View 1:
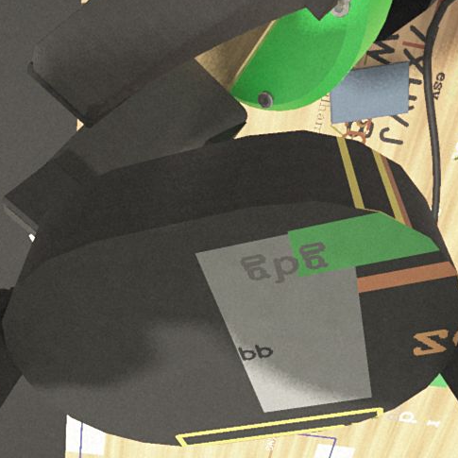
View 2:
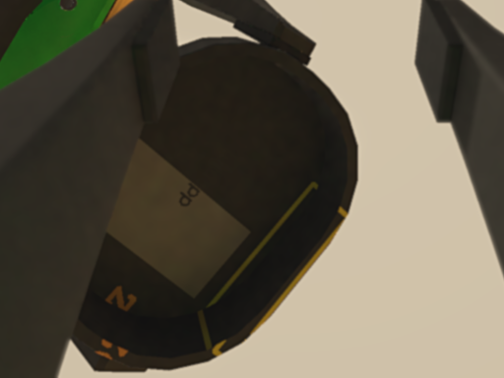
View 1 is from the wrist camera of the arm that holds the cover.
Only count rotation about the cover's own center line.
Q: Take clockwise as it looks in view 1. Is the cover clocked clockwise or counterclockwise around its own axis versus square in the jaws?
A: counterclockwise

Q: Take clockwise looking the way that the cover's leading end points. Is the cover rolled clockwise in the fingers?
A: no

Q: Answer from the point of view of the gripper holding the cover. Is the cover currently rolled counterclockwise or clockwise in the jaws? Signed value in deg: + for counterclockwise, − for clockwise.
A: 15

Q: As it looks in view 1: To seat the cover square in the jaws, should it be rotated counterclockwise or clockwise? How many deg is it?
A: clockwise, 15°
